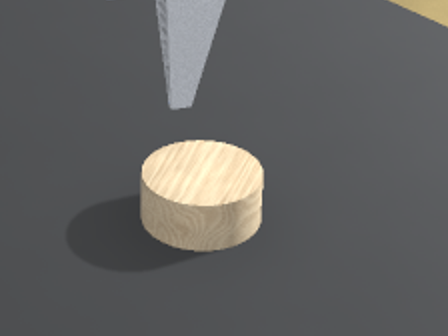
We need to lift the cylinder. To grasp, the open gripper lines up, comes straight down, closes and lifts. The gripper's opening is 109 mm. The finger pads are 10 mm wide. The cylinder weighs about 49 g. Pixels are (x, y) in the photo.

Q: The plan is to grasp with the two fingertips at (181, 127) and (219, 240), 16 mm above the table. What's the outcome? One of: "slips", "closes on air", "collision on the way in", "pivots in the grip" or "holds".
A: holds
